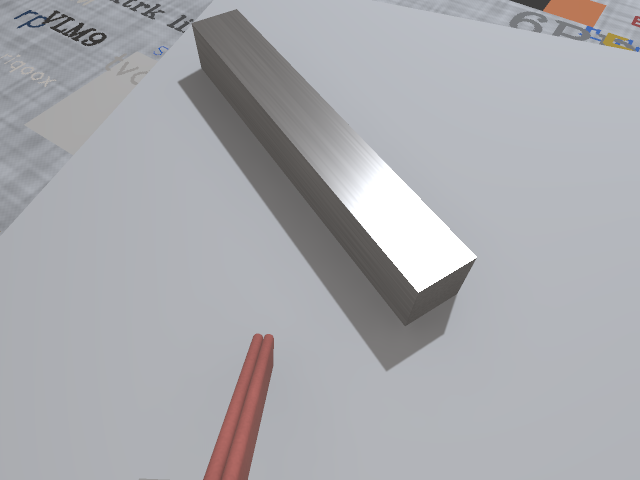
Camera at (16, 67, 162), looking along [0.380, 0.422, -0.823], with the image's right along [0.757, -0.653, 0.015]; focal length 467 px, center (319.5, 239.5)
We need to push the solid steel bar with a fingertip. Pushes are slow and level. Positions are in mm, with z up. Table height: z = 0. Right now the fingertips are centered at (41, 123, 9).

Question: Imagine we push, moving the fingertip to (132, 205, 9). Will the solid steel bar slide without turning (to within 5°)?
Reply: Yes
